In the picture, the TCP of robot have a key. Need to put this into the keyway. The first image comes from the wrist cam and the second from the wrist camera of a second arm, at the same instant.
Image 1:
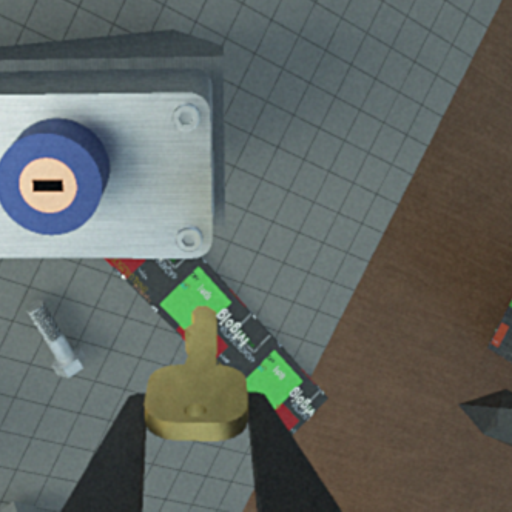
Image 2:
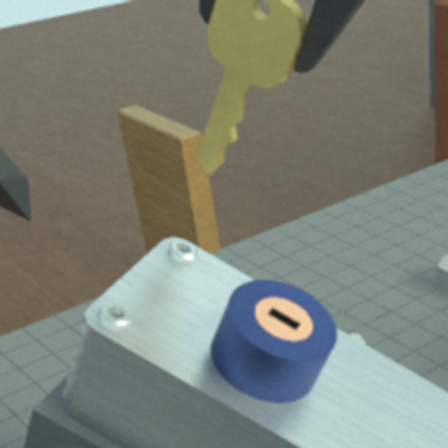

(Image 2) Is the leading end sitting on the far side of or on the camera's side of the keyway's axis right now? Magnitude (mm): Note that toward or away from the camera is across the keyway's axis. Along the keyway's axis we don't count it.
35.6 mm to the far side
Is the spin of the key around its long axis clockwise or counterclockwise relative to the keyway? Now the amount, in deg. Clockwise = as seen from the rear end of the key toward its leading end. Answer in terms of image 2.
0 degrees
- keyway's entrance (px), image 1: [47, 185]
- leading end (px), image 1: [202, 311]
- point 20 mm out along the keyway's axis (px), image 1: [27, 219]
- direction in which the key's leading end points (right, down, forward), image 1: [0.07, -0.29, 0.95]
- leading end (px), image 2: [209, 169]
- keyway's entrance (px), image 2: [284, 319]
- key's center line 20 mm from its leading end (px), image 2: [235, 94]
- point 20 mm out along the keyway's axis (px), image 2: [317, 246]
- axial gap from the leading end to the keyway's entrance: 3.9 mm
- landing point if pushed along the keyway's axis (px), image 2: [204, 183]
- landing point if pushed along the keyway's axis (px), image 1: [202, 302]
